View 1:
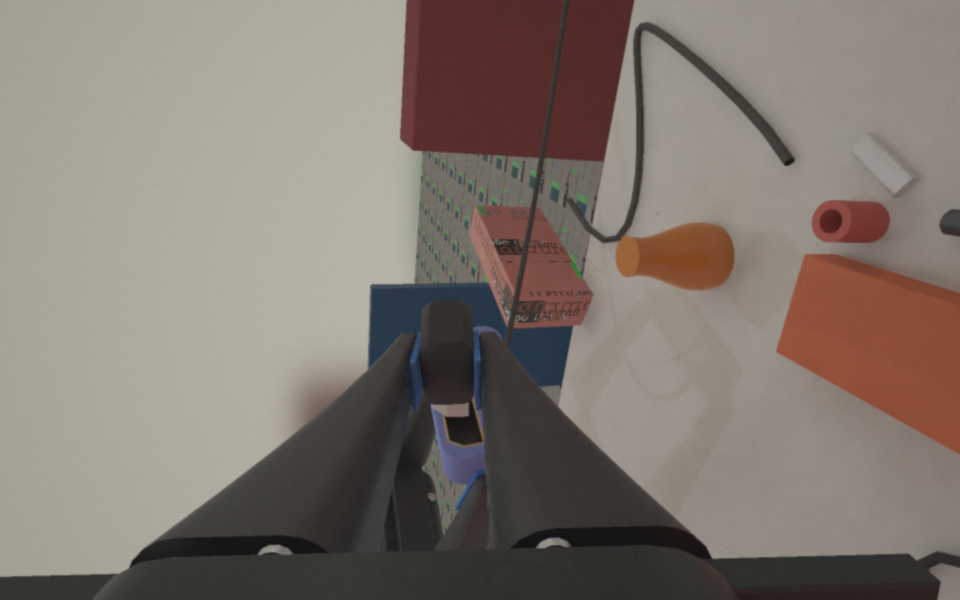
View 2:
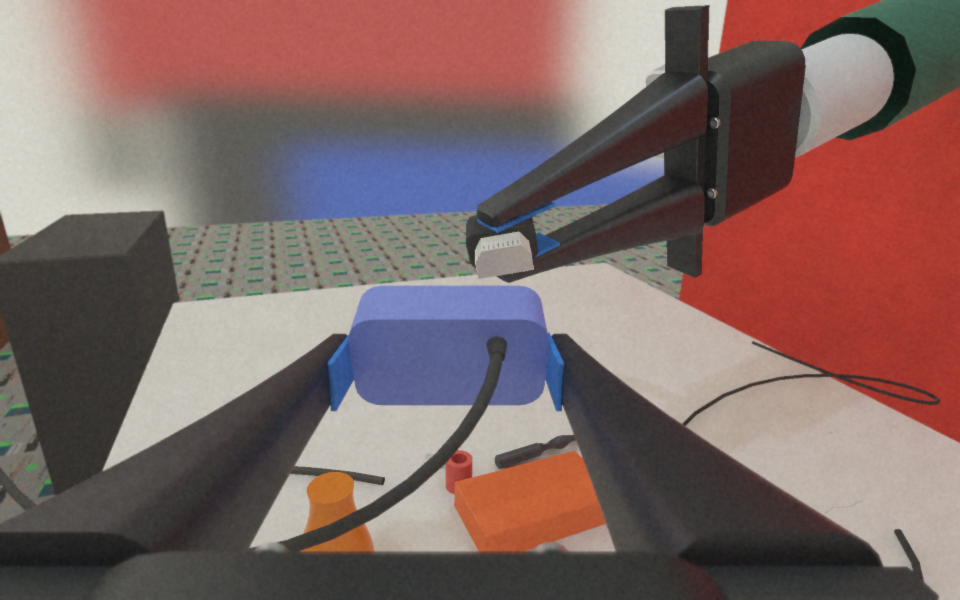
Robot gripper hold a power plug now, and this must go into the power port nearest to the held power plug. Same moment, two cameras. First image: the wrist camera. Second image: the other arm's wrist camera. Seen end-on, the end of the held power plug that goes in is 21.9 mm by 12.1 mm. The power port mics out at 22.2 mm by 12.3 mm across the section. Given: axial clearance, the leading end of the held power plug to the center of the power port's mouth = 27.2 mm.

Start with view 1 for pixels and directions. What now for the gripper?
Turn the power plug 11 degrees counterclockwise, as seen from its tail end. Shift the power plug 3.2 mm right and 4.9 mm away from the camera. Then guide it straight in.
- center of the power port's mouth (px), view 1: [461, 420]
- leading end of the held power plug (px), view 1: [450, 389]
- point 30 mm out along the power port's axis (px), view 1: [458, 373]
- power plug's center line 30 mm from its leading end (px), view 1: [446, 332]
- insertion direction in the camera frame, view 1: [0.01, 0.72, 0.69]
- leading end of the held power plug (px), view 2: [503, 261]
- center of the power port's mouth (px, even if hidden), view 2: [494, 309]
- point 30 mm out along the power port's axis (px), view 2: [491, 266]
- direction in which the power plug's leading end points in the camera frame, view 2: [0.00, 0.53, -0.85]
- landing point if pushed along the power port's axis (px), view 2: [507, 299]
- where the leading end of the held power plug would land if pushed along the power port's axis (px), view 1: [453, 431]
